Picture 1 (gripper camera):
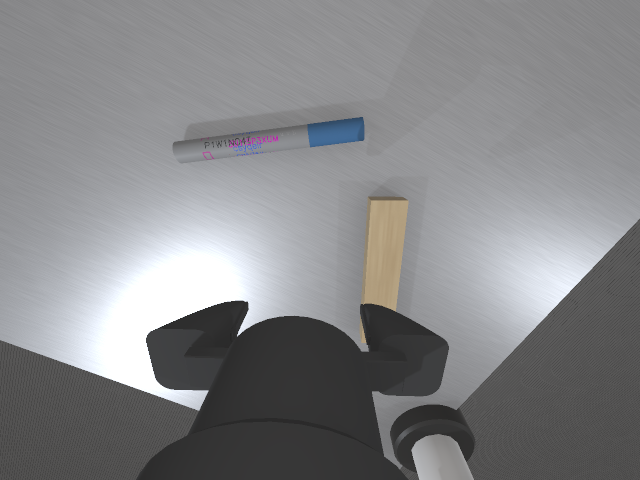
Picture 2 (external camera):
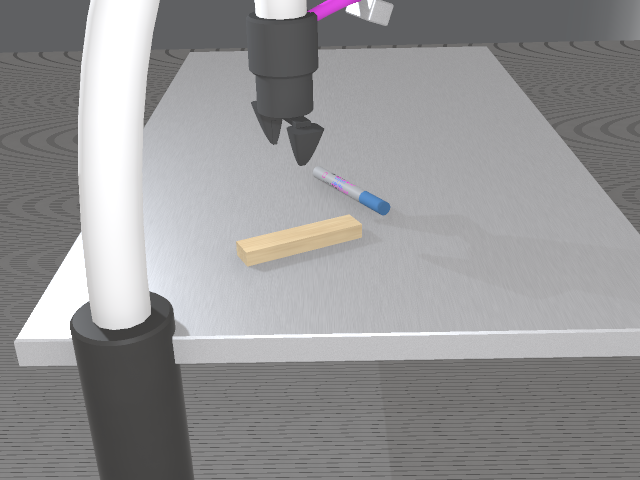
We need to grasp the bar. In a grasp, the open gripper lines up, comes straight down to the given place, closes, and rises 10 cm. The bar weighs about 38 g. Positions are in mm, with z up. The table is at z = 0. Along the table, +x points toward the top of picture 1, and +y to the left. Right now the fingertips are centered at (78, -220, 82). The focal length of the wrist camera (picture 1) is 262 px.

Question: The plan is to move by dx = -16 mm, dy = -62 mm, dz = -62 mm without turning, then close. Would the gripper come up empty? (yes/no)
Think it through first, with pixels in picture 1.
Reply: Open fingertips: (343, 280) and (422, 281)
Their height above the table: 20 mm
Way in: clear.
Between the pads: nothing. They close 4 mm short of it.
Answer: yes
